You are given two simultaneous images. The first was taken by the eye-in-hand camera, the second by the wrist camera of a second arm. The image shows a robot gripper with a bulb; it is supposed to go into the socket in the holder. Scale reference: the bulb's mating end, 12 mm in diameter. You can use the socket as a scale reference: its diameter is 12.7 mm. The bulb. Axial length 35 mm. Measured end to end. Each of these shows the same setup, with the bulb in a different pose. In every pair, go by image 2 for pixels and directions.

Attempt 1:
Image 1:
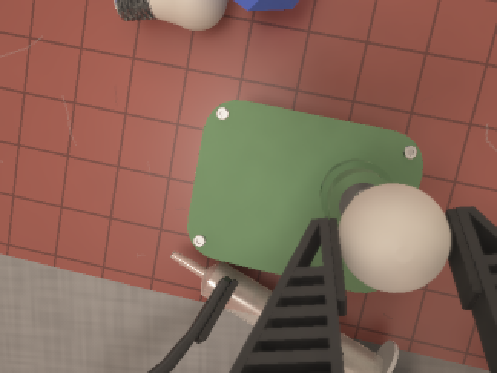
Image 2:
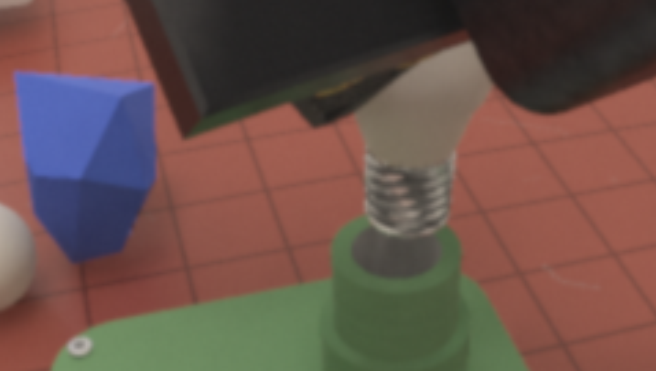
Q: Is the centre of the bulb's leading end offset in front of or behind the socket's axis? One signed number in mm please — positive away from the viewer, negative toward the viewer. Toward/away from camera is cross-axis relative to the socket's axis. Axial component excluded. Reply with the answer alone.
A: 1.3
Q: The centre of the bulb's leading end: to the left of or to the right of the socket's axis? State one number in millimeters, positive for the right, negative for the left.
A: 1.4
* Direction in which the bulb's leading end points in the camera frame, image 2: [-0.01, 0.74, 0.67]

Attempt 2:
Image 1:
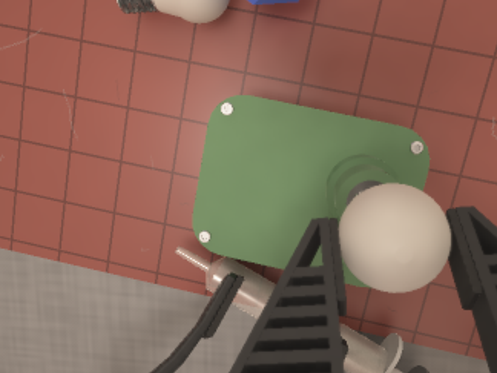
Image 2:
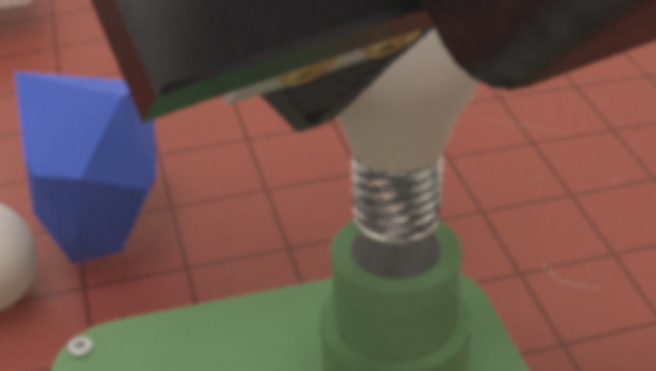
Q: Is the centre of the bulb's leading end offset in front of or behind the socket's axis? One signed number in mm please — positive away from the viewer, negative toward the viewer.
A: 0.0
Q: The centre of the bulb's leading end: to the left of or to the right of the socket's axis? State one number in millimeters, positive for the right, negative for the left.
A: 0.0
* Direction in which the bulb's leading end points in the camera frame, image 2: [0.01, 0.76, 0.65]

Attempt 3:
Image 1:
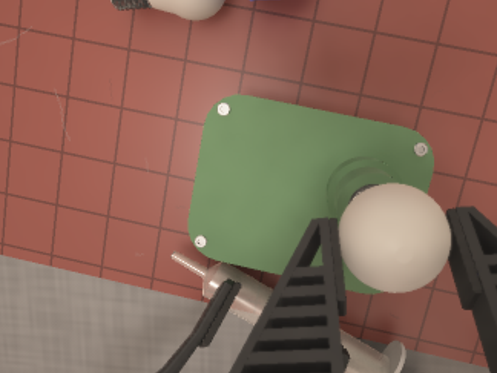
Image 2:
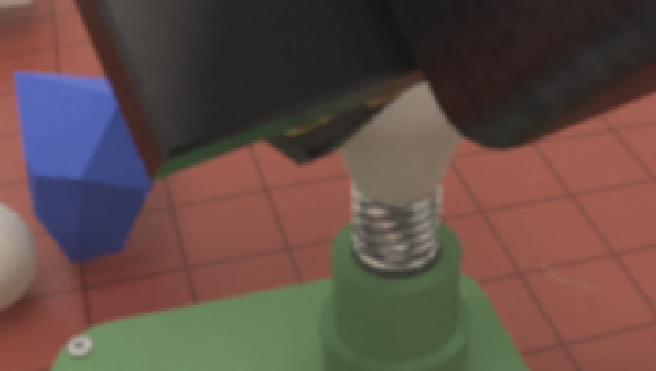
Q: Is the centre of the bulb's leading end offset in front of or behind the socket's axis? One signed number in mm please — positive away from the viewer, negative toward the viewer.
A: 0.2
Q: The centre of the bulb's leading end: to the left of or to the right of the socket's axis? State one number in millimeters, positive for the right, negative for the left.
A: -0.1
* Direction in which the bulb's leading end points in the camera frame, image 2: [0.01, 0.76, 0.65]
